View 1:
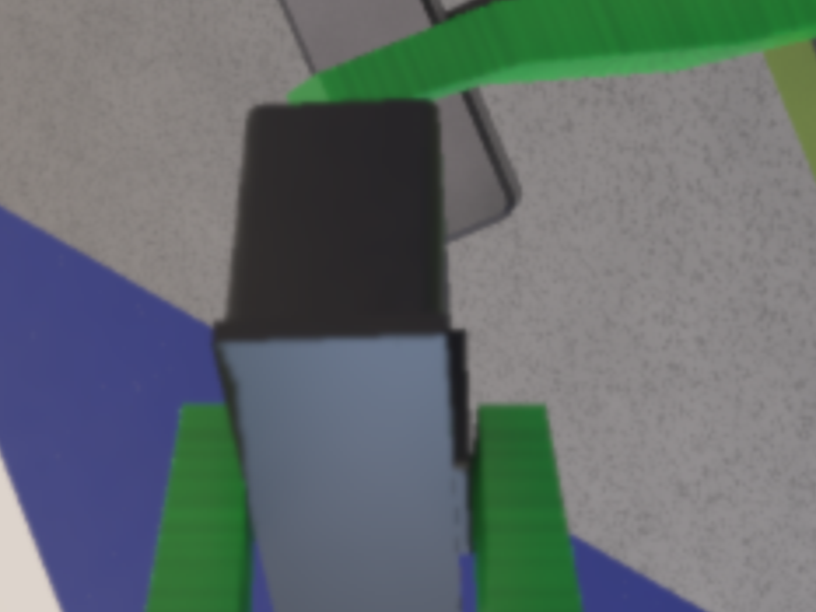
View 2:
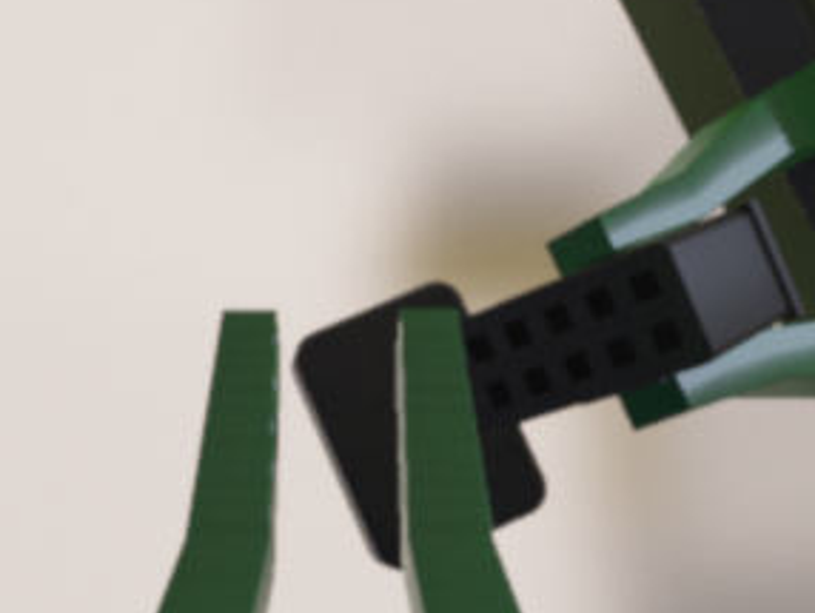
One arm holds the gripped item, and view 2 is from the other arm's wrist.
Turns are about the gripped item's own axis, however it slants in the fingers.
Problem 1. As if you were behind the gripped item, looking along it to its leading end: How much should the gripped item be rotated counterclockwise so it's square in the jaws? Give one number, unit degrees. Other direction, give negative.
-4
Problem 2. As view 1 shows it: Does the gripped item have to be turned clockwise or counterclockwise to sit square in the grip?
Clockwise
